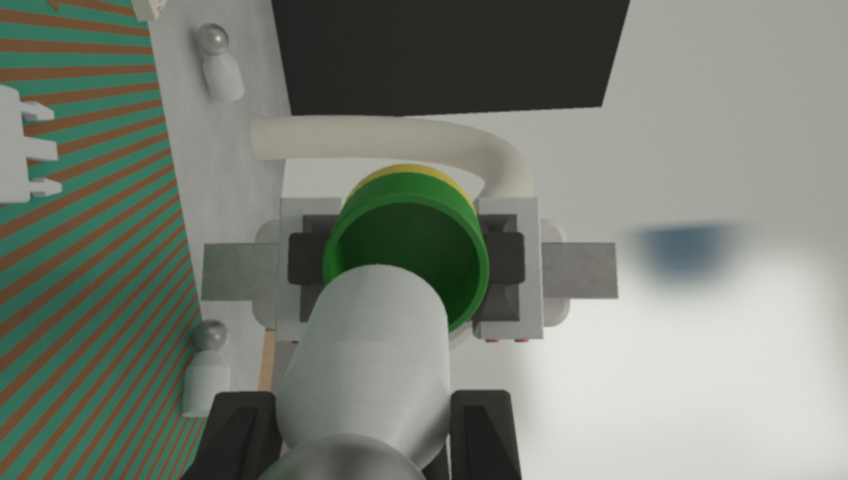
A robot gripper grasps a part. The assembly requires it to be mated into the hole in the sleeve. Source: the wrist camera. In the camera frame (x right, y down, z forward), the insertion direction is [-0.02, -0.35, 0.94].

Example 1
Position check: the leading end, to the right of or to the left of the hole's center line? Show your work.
Leading end at [380, 324], hole at [405, 273]
Gap along the axis ≈ 5.0 mm
Pushed straight in, it lands at [382, 311]
Its miss has a component of 19.3 px to the left
Scale that way ≈ 5.12 px/mm
Offset = 19.3 / 5.12 = 3.8 mm
Answer: left
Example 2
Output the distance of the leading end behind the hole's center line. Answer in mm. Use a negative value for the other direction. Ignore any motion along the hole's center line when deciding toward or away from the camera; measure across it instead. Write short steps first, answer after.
Leading end at [380, 324], hole at [405, 273]
Gap along the axis ≈ 5.0 mm
Pushed straight in, it lands at [382, 311]
Its miss has a component of 40.5 px away from the viewer
Scale that way ≈ 4.58 px/mm
Offset = 40.5 / 4.58 = 8.8 mm
Answer: 8.8
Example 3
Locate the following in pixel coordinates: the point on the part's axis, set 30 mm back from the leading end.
[359, 439]
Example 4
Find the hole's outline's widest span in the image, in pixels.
149 px
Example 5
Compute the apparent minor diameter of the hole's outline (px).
135 px
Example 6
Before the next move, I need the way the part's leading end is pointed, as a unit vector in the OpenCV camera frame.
[0.01, -0.35, 0.94]
